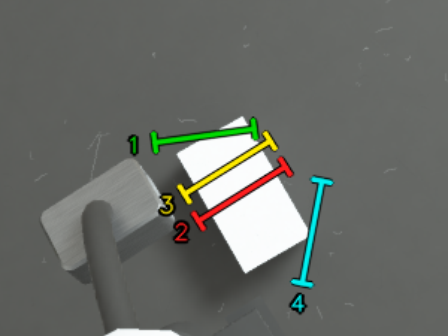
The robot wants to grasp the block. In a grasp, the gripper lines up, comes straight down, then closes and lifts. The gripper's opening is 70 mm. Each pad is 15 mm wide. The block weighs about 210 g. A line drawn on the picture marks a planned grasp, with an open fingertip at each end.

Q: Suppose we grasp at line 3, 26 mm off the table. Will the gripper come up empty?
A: No.
